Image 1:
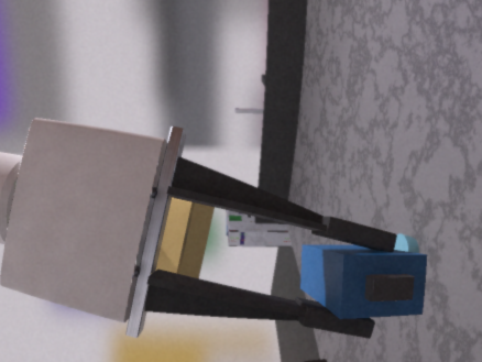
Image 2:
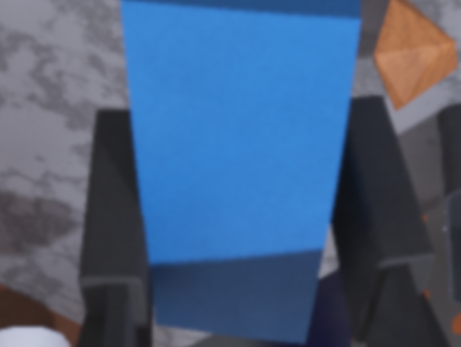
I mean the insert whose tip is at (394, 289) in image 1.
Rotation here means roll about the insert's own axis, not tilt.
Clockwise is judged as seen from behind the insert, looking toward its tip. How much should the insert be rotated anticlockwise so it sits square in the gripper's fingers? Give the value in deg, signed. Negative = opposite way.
12
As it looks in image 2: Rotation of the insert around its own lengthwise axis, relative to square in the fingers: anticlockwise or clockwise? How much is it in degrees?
12° clockwise
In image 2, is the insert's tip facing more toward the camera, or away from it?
Away
